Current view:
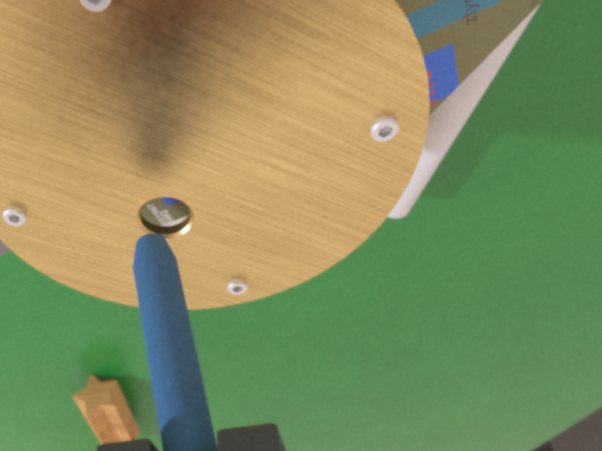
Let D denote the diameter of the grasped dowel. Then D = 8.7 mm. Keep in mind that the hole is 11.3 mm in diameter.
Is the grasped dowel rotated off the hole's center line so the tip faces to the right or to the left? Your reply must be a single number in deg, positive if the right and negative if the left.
-10
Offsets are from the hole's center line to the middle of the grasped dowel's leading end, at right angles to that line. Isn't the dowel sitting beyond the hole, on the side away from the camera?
No
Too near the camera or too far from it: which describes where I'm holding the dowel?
Too near the camera.
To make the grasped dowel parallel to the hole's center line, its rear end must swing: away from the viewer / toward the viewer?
toward
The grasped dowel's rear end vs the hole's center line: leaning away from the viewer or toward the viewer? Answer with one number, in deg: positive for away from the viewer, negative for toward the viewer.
+7
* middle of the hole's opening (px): (165, 218)
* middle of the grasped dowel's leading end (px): (150, 242)
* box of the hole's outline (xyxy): [139, 199, 190, 236]
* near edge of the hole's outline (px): (165, 199)
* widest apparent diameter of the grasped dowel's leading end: 30 px
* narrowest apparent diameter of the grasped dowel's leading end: 18 px
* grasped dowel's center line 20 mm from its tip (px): (167, 330)
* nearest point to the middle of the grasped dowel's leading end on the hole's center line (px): (165, 260)
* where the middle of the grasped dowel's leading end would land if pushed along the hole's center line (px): (151, 200)
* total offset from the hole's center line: 6.0 mm
